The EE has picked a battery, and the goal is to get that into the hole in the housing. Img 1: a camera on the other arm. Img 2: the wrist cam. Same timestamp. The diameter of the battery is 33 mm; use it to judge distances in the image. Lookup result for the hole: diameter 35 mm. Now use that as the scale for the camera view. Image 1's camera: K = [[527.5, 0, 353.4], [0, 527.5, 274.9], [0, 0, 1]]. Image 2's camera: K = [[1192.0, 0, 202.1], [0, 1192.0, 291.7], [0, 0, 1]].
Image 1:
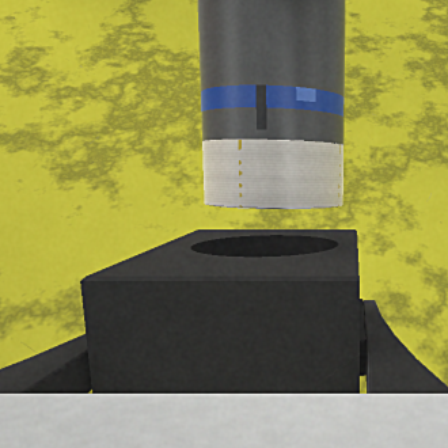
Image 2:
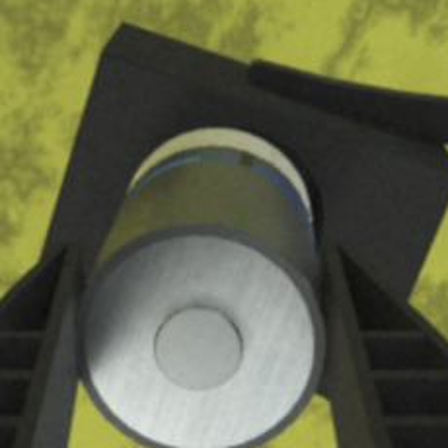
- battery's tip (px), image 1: (274, 205)
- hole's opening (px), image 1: (266, 244)
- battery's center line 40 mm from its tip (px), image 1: (273, 28)
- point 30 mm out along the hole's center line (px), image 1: (261, 115)
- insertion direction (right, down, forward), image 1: [0.00, 0.98, 0.21]
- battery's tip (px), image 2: (217, 219)
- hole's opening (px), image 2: (229, 219)
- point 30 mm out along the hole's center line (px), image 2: (226, 273)
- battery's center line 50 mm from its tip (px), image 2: (202, 317)
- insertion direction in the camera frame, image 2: [0.04, -0.35, 0.94]
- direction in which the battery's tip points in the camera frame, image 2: [0.05, -0.33, 0.94]
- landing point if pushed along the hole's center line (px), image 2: (218, 205)
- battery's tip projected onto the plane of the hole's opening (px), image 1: (276, 242)

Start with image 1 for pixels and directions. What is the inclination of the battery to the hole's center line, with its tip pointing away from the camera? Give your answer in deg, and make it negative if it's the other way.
-1.0

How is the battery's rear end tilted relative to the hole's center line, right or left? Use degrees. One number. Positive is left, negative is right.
-1.2

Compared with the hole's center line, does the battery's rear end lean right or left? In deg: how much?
right, 1.2 deg

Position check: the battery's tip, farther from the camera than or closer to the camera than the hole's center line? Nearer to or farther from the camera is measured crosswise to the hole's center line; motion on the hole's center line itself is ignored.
farther

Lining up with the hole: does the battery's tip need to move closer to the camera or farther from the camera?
closer

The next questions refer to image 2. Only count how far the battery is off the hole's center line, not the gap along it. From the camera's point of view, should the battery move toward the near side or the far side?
Toward the far side.

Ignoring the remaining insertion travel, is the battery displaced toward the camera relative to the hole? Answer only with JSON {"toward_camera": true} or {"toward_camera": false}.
{"toward_camera": true}
